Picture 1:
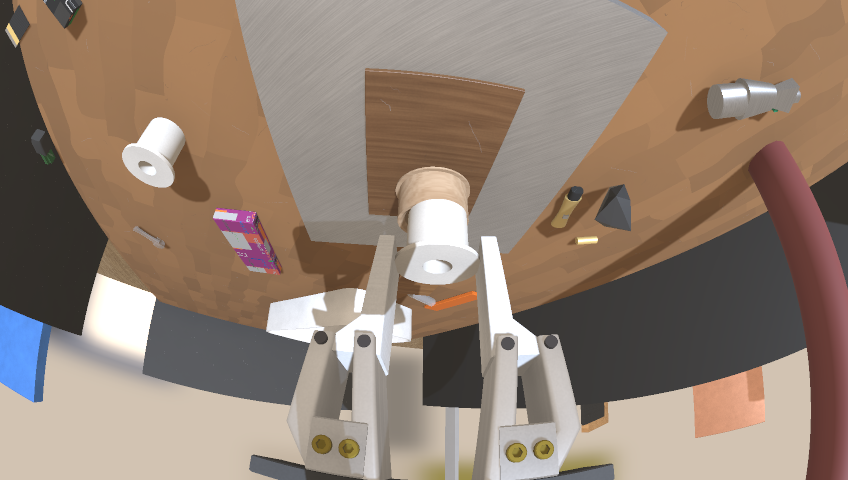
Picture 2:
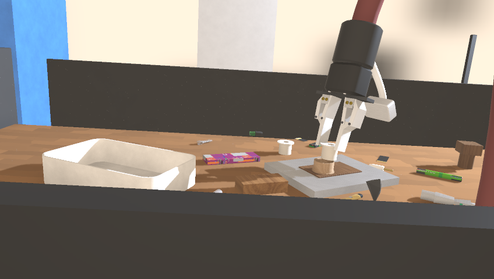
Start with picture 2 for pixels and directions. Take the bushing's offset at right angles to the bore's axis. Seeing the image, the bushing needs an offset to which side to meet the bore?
The left
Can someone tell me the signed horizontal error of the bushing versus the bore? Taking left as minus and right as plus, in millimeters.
+7.3 mm
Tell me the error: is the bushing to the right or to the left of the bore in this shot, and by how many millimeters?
To the right, 7.3 millimeters
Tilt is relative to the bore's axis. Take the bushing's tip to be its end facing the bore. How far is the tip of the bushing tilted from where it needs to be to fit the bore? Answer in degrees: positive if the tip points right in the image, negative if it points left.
-2°
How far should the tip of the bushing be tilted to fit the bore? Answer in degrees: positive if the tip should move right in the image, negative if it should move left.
+2°
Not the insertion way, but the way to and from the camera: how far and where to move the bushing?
5.5 mm closer to the camera
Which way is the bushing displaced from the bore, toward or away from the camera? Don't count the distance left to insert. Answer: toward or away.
away
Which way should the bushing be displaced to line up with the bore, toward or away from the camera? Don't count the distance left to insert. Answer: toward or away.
toward
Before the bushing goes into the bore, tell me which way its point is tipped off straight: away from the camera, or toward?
Toward
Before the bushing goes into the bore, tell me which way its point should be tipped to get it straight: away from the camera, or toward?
Away
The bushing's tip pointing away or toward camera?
toward
